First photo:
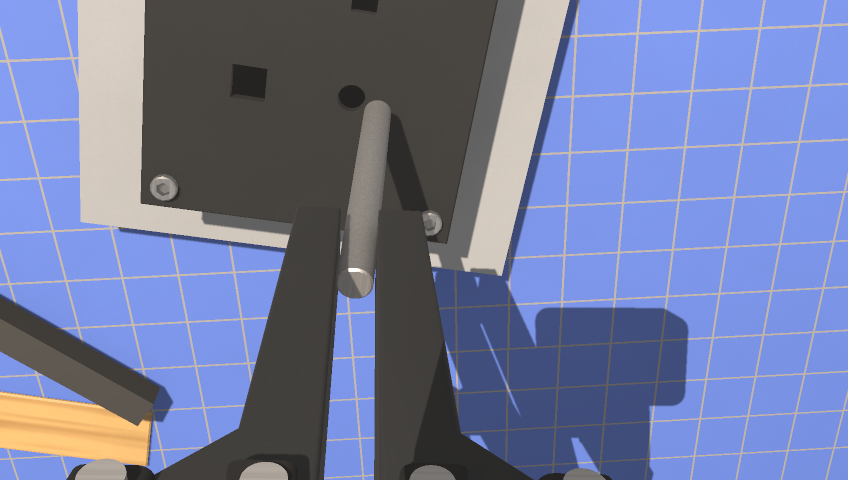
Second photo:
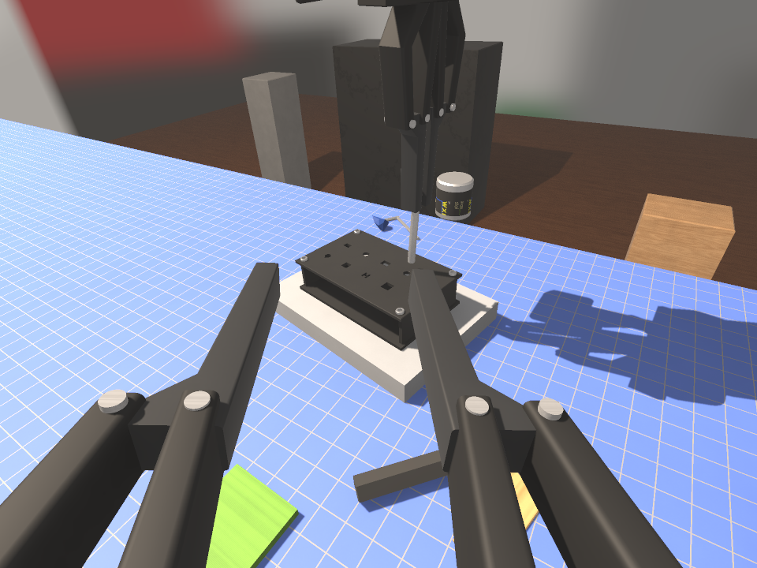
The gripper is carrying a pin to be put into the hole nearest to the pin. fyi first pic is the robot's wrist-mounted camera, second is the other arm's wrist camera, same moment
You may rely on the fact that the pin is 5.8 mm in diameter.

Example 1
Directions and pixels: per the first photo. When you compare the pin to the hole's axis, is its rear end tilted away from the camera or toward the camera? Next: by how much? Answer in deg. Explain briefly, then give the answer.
If it were straight, the pin would be seen about 19° from end-on
It's seen about 25° from end-on
Its rear end leans 25 - 19 = 6° away from the camera, so its tip points toward the camera
=> Away, 6°

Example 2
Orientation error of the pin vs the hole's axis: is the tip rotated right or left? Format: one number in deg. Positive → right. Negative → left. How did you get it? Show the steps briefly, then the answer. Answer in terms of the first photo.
Tip at [377, 112]
50 mm back along its center line: [360, 238]
If it were straight, that would be at [378, 210]
The difference has a component of 16.1 px left
At about 6.09 px/mm, that's 16.1 / 6.09 = 2.6 mm
Its rear end leans asin(2.6 / 50) = 3° that way, so its tip points right
=> +3

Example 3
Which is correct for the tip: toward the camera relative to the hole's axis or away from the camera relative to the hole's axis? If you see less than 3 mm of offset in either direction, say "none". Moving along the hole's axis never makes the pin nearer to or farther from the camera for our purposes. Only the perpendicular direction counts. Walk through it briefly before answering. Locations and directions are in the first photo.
The first photo: tip at [377, 112], hole at [351, 98]
The second photo: tip at [411, 261], hole at [406, 273]
Let g be the gap along the axis, d the offset away from the first photo's camera, and s the offset to the right in the first photo
s ≈ 5.8 mm
In the first photo it looks 2.3 mm out along the axis: 0.31 g + 0.95 d - 0.05 s = 2.3
In the second photo it looks 9.3 mm out along the axis: 0.83 g - 0.31 d + 0.46 s = 9.3
Solving: g = 8.0 mm, d = 0.1 mm
=> none
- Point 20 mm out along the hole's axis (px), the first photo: [349, 129]
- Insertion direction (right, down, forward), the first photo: [-0.05, -0.46, 0.89]
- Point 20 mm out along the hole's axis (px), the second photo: [406, 251]
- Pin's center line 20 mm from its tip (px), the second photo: [412, 240]
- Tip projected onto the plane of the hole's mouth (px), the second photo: [411, 270]
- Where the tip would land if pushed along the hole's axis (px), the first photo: [377, 100]

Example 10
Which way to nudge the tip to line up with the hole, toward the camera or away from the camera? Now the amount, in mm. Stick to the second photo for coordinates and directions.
Toward, 4.8 mm

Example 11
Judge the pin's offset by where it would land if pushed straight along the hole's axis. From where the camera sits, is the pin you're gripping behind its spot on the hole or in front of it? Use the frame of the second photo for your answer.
Behind

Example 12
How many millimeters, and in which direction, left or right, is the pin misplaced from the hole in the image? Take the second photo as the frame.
3.3 mm, right

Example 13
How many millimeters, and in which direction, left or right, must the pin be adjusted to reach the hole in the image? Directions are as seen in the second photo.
3.3 mm, left
